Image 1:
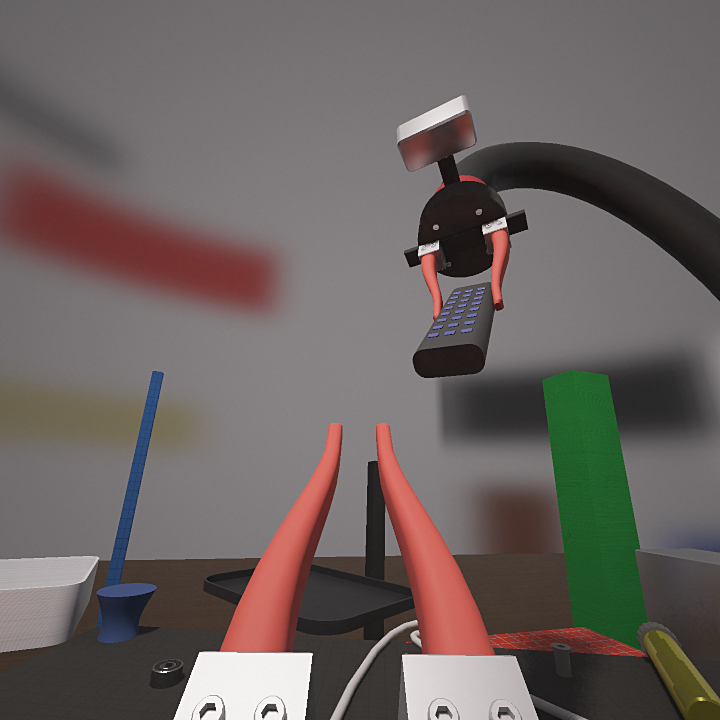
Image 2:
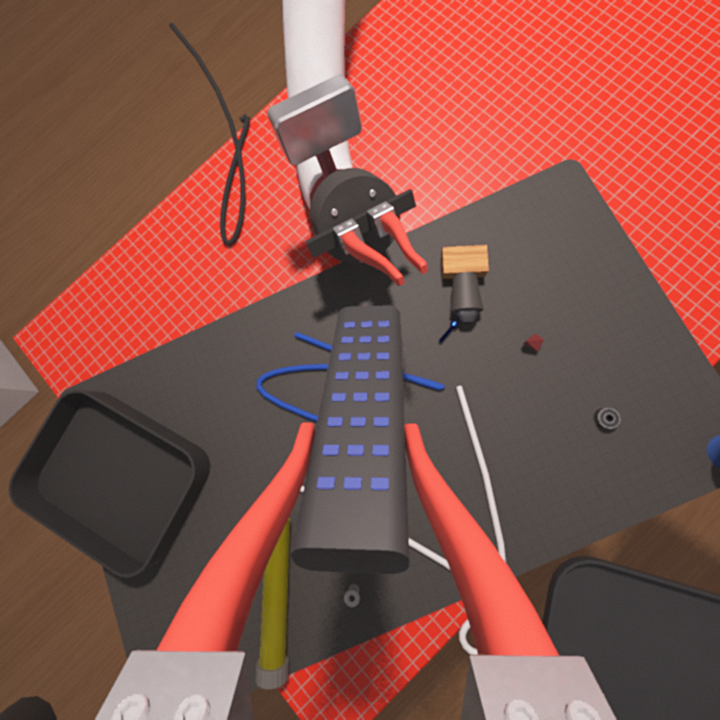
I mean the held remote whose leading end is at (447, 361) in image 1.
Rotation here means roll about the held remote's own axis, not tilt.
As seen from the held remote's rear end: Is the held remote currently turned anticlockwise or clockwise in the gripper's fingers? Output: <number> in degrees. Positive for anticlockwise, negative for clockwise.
5

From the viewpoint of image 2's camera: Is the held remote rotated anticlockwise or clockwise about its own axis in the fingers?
anticlockwise

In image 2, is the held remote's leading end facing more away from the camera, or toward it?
away

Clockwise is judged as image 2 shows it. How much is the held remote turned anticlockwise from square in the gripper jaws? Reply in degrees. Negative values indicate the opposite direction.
5
